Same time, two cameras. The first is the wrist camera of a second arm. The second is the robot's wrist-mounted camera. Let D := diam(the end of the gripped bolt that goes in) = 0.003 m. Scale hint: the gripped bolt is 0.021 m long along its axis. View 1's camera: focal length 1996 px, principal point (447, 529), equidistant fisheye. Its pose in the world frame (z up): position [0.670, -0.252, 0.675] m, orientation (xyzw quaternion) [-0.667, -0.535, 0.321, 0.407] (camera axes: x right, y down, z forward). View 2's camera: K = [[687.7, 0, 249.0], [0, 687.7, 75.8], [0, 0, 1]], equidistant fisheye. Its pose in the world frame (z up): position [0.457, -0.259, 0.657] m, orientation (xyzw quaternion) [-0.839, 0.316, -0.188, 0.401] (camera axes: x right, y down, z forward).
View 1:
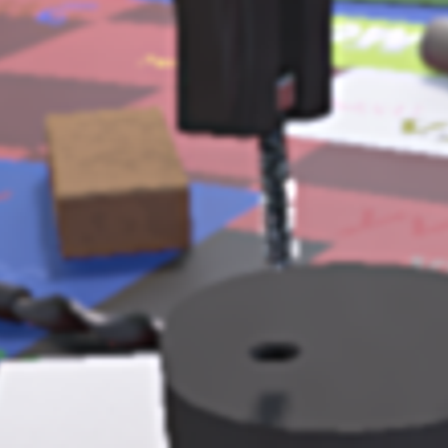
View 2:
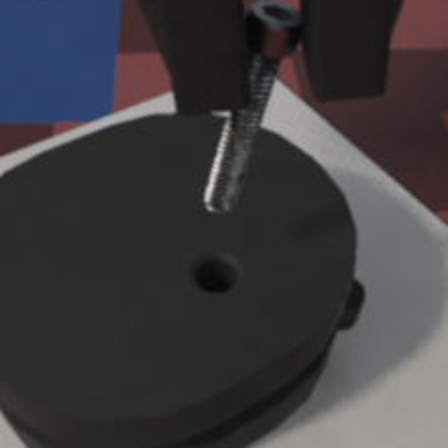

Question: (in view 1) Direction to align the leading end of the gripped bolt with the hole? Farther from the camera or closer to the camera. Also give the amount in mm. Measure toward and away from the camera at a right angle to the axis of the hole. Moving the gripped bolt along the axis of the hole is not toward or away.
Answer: 0.5 mm farther

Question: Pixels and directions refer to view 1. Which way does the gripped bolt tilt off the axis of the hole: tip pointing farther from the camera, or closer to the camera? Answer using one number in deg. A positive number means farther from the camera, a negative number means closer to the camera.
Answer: 12

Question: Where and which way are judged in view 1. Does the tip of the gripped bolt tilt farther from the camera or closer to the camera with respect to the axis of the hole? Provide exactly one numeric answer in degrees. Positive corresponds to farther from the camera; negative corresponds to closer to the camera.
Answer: 12

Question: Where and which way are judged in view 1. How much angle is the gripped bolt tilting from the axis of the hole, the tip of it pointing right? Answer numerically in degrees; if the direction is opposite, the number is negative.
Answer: 2

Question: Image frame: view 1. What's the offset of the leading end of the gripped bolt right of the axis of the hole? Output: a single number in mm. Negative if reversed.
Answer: 0.8

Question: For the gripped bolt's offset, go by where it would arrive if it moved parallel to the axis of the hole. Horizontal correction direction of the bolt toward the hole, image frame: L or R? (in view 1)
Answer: L
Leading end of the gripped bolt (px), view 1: (280, 261)
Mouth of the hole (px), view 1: (274, 352)
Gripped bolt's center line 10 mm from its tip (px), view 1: (274, 172)
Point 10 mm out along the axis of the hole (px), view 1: (272, 258)
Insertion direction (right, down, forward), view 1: [-0.01, 0.89, 0.46]
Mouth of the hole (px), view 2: (216, 272)
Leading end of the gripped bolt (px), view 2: (218, 203)
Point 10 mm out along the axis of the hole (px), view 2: (219, 209)
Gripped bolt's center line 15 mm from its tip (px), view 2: (259, 71)
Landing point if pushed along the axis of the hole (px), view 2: (215, 265)
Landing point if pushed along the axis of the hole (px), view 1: (283, 353)

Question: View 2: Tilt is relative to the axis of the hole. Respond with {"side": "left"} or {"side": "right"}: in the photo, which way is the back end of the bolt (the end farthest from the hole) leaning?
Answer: {"side": "right"}

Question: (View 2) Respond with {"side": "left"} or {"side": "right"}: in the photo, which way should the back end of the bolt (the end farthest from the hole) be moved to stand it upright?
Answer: {"side": "left"}

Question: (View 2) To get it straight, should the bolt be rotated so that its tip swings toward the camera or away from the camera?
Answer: Away from the camera

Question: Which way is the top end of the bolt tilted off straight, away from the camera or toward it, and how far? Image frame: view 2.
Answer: Away from the camera, 5 degrees
